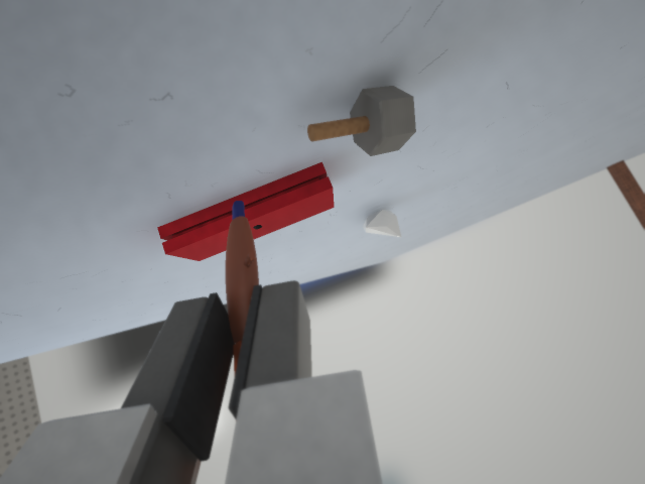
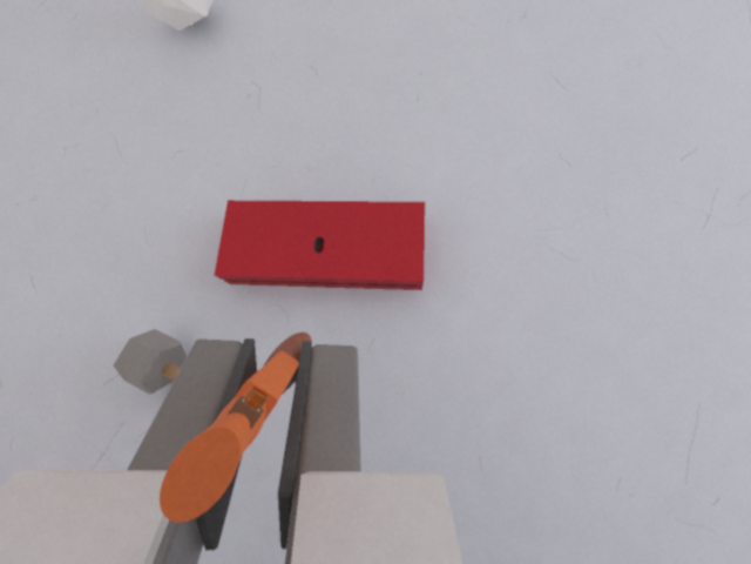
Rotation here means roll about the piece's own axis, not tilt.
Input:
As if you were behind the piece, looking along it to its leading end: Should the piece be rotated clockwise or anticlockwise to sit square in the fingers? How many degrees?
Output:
Anticlockwise, 31°
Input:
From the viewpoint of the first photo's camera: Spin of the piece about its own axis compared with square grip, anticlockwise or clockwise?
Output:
Clockwise
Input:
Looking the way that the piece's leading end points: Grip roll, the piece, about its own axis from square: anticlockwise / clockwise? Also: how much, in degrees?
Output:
Clockwise, 31°
